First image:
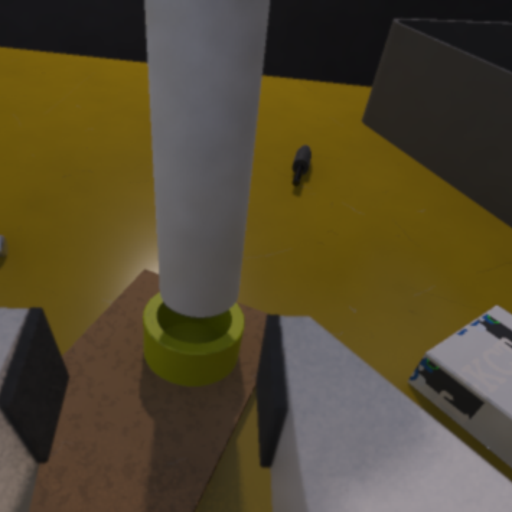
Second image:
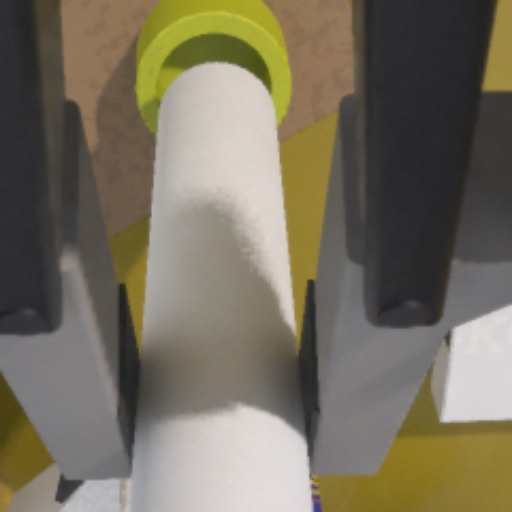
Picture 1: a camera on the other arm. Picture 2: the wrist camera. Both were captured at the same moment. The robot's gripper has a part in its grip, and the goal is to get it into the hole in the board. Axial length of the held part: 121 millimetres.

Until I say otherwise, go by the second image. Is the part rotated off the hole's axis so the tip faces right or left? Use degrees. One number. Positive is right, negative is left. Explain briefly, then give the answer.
Tip at (217, 120)
50 mm back along its center line: (218, 260)
If it were straight, that would be at (230, 273)
The difference has a component of 10.7 px left
At about 6.61 px/mm, that's 10.7 / 6.61 = 1.6 mm
Its tail end leans asin(1.6 / 50) = 2° that way, so its tip points right
Final answer: 2

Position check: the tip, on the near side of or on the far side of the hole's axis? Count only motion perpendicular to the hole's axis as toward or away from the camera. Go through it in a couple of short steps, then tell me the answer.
The second image: tip at (217, 120), hole at (214, 90)
The first image: tip at (199, 290), hole at (194, 316)
Let g be the gap along the axis, d the offset away from the second image's camera, and s the offset to the right in the second image
s ≈ 0.1 mm
In the second image it looks 5.1 mm out along the axis: 0.43 g + 0.91 d = 5.1
In the first image it looks 7.0 mm out along the axis: 0.73 g - 0.5 d + 0.46 s = 7.0
Solving: g = 10.1 mm, d = 0.8 mm
Final answer: far side

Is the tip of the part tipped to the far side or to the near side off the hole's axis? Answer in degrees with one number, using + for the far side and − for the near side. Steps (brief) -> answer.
If it were straight, the part would be seen about 26° from end-on
It's seen about 24° from end-on
Its tail end leans 26 - 24 = 2° to the near side, so its tip points to the far side
Final answer: 2
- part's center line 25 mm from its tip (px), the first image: (201, 205)
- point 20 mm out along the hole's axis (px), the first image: (200, 258)
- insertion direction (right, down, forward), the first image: [-0.11, 0.68, 0.72]
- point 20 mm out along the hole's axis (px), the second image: (218, 141)
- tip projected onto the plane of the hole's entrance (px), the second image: (214, 95)
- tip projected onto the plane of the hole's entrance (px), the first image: (196, 318)
